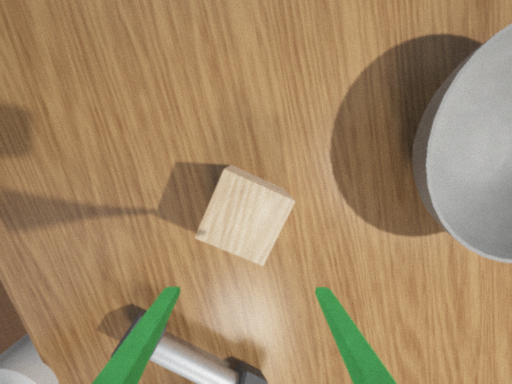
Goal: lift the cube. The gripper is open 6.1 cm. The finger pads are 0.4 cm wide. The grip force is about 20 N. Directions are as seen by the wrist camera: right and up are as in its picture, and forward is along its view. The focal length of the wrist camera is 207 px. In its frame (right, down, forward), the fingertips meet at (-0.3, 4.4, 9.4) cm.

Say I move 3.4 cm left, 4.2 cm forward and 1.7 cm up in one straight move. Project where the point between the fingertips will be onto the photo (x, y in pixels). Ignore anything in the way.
(198, 233)

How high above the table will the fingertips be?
8.7 cm

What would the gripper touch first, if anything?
Nothing

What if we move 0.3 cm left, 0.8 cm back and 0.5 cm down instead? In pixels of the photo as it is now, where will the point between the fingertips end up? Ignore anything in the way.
(239, 312)

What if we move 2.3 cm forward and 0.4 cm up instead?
(249, 264)
